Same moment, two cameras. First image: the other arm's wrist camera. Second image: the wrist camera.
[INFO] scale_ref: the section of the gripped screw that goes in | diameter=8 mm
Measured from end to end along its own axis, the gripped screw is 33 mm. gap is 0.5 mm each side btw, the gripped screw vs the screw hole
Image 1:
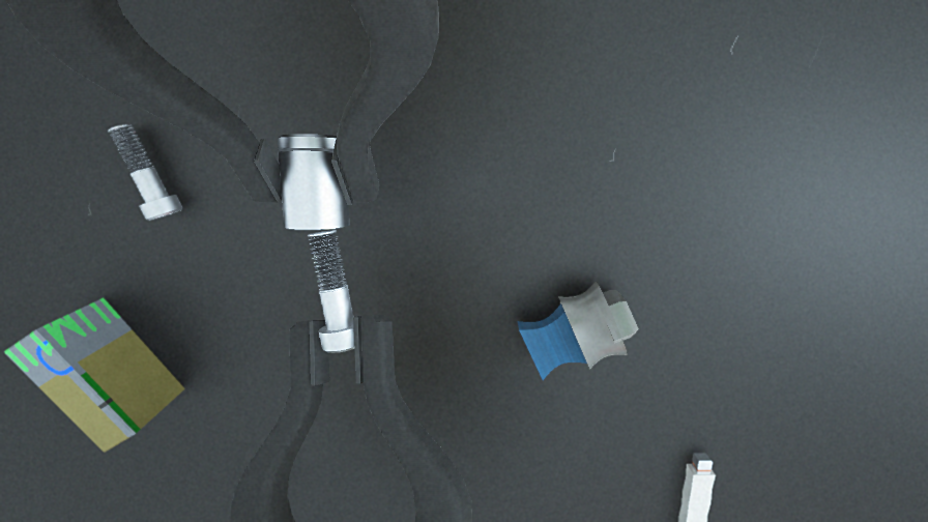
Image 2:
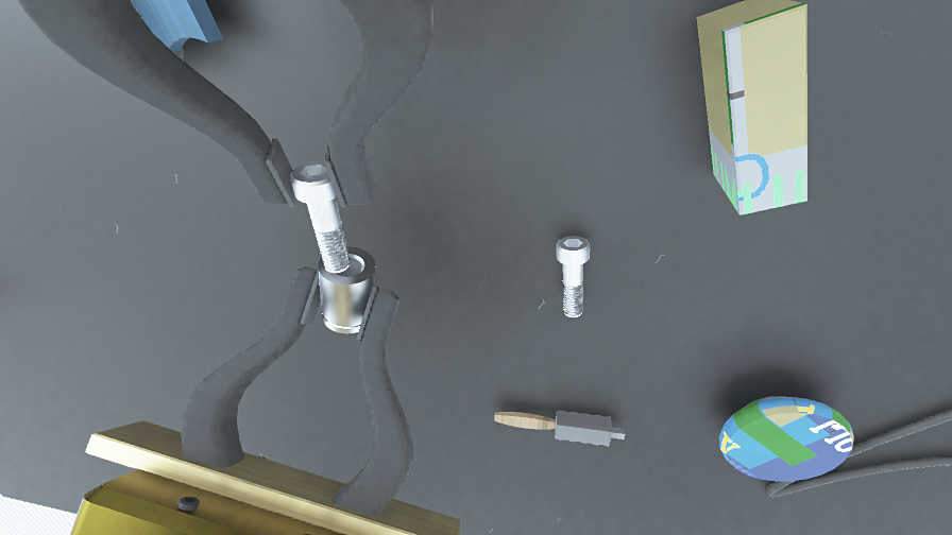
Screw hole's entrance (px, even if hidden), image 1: x=317, y=225
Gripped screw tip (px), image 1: x=322, y=232
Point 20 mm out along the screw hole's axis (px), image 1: x=321, y=295
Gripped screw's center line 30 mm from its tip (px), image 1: x=343, y=336
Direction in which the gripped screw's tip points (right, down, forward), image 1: [-0.15, -0.98, -0.15]
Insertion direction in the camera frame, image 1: [0.00, -0.98, -0.19]
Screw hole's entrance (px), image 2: x=347, y=264
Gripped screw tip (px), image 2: x=337, y=264
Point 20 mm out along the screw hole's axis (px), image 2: x=346, y=213
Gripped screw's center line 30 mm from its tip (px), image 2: x=316, y=180
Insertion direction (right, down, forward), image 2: [-0.17, 0.73, 0.67]
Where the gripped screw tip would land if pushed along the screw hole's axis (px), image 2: x=337, y=268
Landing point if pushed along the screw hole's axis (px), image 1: x=321, y=226
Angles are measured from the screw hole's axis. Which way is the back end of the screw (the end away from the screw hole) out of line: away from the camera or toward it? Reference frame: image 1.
Toward it
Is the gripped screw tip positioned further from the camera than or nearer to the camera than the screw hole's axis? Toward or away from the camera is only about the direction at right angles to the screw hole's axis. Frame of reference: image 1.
Nearer
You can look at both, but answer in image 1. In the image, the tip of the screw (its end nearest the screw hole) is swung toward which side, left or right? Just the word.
left
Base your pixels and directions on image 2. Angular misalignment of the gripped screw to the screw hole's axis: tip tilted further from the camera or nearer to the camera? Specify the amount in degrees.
Nearer, 2°
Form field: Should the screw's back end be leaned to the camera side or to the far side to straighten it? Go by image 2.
The back end should be leaned 2° to the camera side.
